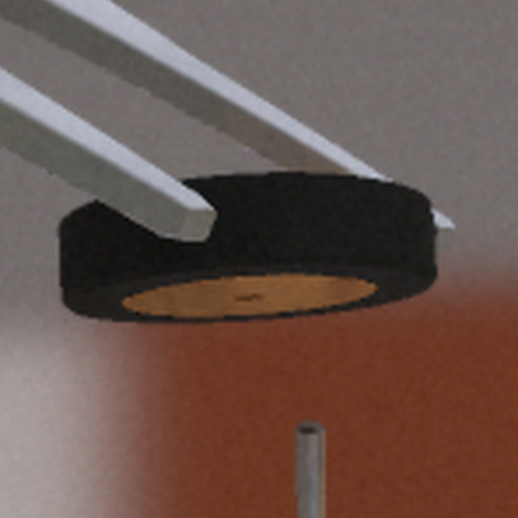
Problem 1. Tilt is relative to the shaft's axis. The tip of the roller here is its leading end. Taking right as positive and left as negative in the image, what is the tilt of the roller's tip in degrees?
2.3°
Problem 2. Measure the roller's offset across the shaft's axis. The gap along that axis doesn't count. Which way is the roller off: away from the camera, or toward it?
toward
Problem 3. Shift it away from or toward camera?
Away
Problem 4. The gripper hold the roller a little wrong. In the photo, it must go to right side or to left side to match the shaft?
Right side
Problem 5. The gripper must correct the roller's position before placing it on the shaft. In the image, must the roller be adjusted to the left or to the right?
To the right
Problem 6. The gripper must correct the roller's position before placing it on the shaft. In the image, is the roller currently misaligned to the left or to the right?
To the left
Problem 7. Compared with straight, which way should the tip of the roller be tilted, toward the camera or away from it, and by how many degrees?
Away from the camera, 21.5°
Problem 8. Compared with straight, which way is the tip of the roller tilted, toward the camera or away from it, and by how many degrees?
Toward the camera, 21.5°
